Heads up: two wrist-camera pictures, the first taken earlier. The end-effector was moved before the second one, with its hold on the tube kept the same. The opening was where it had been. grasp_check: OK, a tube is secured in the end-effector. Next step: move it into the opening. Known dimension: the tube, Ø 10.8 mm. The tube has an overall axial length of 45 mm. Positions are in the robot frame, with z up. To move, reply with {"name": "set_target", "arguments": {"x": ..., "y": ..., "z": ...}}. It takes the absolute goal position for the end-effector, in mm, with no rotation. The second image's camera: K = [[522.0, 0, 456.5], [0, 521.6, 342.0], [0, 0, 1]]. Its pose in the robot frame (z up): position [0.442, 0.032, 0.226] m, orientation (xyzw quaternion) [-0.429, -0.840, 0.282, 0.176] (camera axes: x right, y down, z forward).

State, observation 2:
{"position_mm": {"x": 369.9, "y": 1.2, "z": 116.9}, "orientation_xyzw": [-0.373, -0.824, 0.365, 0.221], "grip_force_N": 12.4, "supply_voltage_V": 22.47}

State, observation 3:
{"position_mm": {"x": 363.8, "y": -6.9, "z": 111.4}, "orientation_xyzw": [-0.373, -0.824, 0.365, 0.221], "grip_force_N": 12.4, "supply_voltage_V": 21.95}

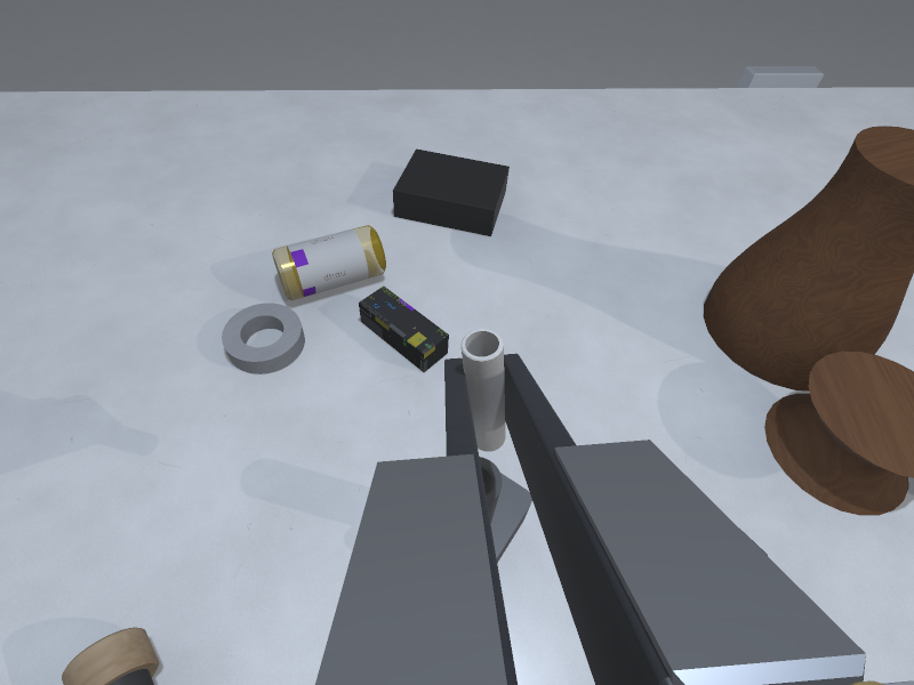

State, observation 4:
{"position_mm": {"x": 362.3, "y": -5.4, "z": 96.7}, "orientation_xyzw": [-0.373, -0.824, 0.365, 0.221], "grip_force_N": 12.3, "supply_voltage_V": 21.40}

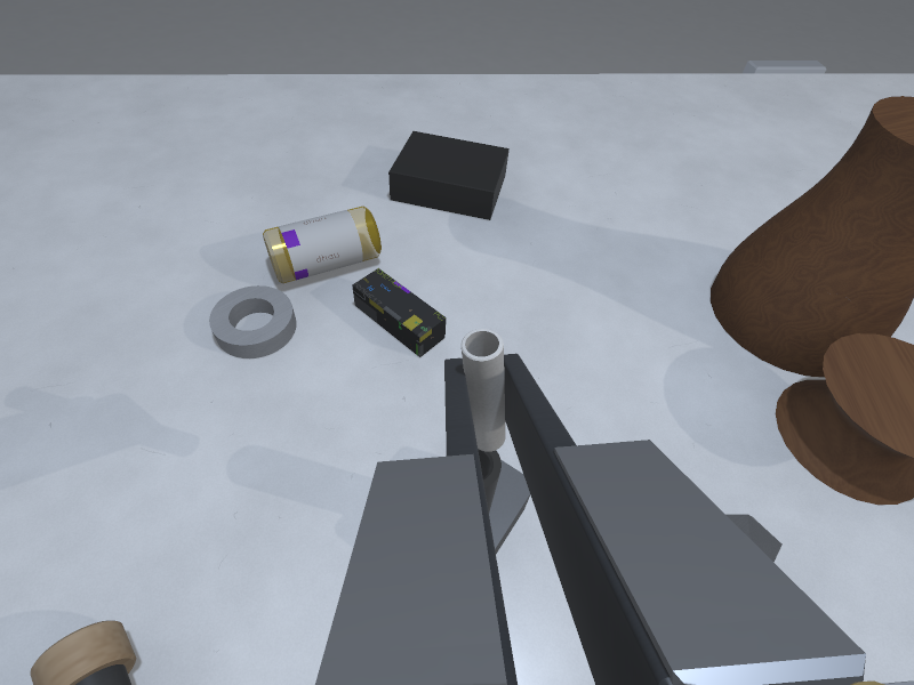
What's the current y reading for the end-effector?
-5.4
